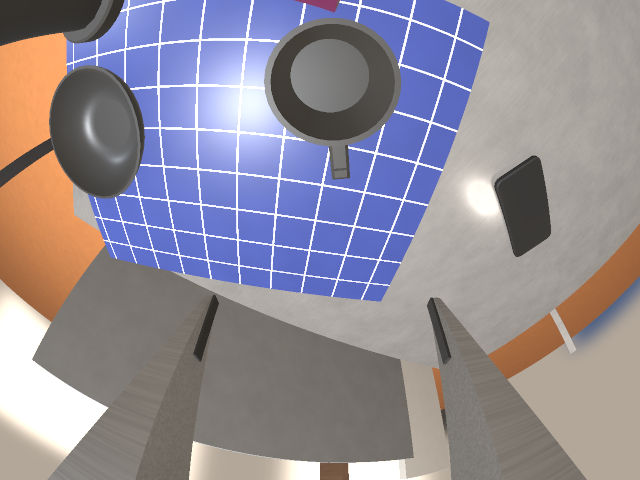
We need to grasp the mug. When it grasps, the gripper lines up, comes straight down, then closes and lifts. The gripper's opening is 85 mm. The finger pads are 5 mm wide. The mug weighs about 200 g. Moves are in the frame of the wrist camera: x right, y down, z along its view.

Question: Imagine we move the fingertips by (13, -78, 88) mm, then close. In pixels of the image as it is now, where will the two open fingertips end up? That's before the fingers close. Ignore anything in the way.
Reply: (281, 166) and (395, 168)

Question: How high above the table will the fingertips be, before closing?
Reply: 56 mm

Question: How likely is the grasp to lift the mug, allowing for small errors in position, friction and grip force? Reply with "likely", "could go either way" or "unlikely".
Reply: likely

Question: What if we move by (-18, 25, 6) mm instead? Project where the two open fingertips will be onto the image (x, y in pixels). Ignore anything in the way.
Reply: (191, 345) and (378, 355)

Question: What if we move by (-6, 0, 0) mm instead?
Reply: (204, 298) and (415, 302)

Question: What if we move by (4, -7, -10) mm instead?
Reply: (216, 286) and (448, 288)

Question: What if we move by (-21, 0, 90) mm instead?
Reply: (236, 271) and (350, 274)
